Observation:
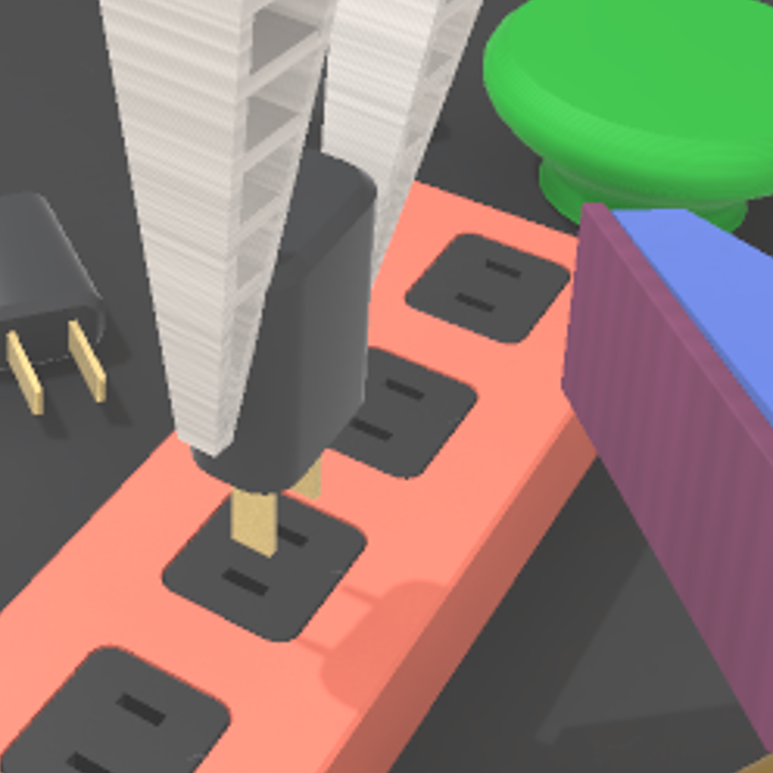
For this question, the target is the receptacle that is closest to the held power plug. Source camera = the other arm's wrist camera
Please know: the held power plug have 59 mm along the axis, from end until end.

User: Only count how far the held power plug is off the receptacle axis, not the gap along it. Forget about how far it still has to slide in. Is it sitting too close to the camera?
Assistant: Yes

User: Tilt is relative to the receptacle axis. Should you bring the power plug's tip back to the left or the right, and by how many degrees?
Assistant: The left, 4°

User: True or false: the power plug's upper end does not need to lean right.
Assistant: false

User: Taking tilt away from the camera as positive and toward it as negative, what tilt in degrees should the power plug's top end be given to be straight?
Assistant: +5°

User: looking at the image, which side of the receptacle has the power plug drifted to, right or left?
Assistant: right

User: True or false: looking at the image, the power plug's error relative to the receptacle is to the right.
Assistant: True
